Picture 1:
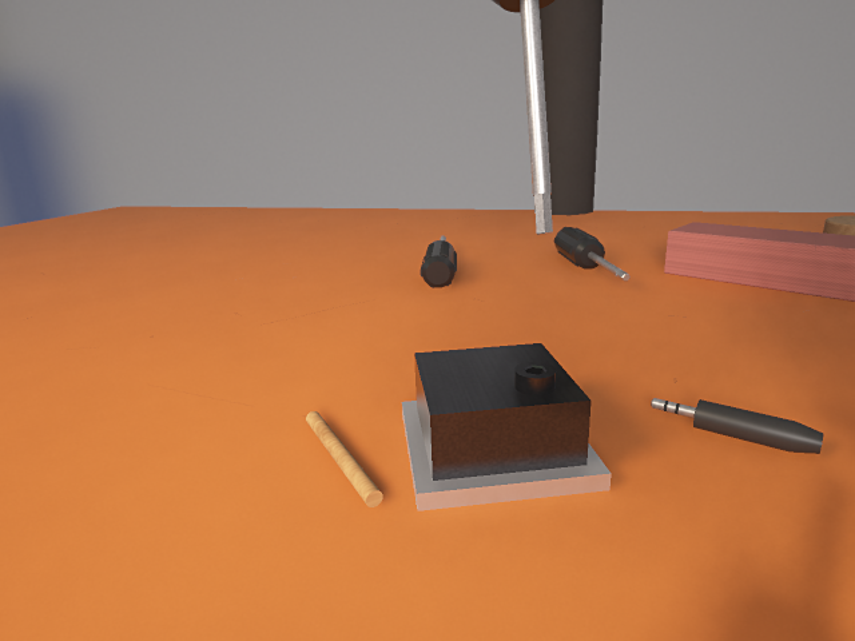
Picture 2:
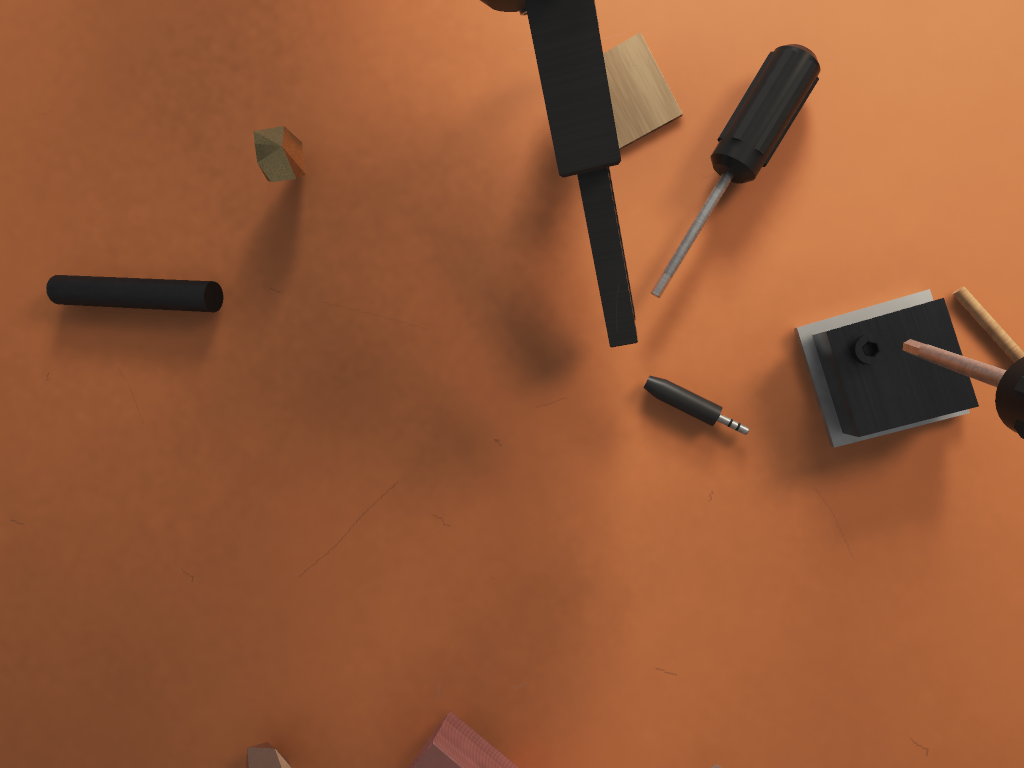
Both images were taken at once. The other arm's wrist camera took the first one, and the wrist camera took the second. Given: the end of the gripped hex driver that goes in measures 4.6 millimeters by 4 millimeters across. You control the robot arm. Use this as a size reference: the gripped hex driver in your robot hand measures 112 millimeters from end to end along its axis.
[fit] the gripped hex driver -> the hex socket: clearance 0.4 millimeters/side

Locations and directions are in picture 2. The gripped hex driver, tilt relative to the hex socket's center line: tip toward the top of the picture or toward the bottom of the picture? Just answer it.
Up

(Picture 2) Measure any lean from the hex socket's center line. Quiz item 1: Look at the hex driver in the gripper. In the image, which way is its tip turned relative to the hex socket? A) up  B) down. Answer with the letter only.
A

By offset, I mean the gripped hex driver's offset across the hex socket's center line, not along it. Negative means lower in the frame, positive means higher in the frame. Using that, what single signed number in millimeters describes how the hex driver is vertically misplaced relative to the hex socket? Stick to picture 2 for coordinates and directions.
-0.9 mm

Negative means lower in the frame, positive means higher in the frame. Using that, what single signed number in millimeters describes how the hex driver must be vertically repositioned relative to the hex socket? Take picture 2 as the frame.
+0.9 mm

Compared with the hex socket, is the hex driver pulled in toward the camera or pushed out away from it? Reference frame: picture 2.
Pulled in

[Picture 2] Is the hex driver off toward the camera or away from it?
toward

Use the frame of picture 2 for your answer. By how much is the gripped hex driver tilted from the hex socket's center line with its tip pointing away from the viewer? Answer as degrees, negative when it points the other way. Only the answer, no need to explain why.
-3

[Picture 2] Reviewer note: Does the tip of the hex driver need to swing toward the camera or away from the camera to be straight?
The tip needs to swing 3° away from the camera.

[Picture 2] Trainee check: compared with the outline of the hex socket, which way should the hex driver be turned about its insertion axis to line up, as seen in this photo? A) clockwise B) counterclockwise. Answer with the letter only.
B
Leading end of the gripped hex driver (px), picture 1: (544, 233)
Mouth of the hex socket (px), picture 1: (535, 369)
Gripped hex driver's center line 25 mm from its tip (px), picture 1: (538, 134)
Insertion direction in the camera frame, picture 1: [0.04, 0.95, 0.32]
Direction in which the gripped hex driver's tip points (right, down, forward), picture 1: [0.08, 0.99, 0.08]
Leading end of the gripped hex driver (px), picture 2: (909, 346)
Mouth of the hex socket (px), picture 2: (871, 348)
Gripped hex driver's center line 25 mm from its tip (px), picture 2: (953, 362)
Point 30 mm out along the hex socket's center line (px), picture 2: (904, 344)
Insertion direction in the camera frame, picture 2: [0.18, 0.00, 0.98]
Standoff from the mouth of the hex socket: 3.76 cm
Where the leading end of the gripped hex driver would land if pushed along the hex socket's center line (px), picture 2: (867, 351)
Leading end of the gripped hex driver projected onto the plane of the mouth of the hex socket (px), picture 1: (540, 368)
